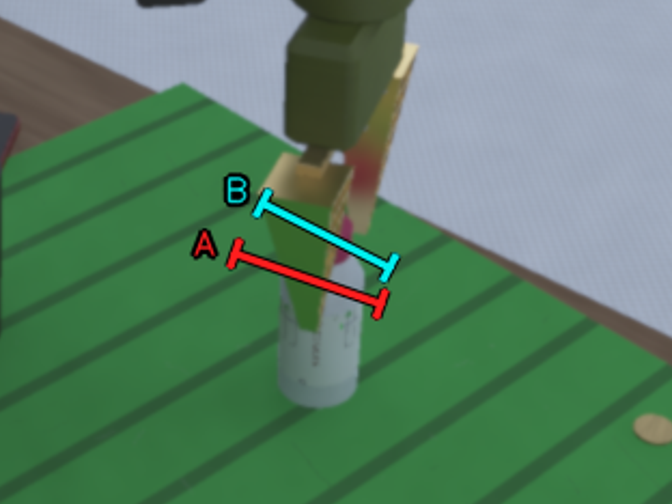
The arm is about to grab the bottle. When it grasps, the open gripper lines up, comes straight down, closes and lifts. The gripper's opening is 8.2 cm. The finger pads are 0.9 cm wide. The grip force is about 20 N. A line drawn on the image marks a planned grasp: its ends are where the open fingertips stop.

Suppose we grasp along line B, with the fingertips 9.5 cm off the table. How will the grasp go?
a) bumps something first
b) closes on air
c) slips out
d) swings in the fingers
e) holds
e
